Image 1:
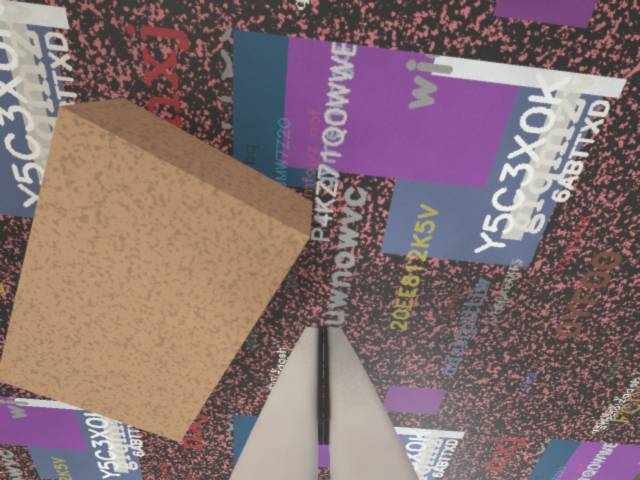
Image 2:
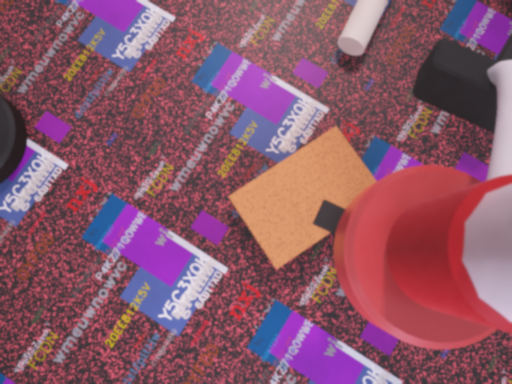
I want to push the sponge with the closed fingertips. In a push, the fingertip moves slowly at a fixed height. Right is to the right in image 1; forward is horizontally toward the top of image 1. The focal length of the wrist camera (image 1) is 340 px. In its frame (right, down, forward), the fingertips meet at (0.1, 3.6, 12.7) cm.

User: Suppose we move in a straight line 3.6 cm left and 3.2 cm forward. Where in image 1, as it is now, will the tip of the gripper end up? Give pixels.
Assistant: (216, 262)

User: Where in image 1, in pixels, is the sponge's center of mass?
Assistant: (155, 290)

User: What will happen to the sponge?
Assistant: It slides, and turns counterclockwise by about 20° (seen from above).
